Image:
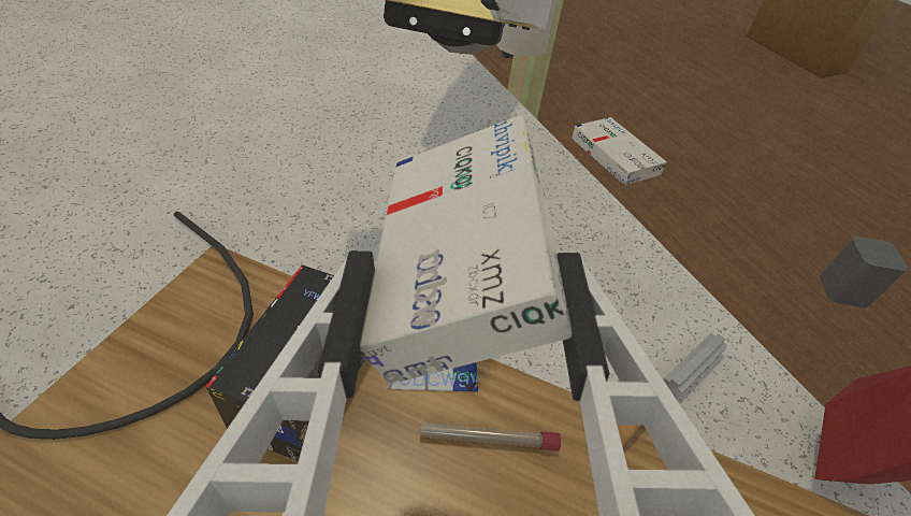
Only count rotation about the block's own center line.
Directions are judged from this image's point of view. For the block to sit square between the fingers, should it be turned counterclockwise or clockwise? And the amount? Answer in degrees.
Clockwise, 23°

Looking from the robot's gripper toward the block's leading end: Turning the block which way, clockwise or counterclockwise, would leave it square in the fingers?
Clockwise
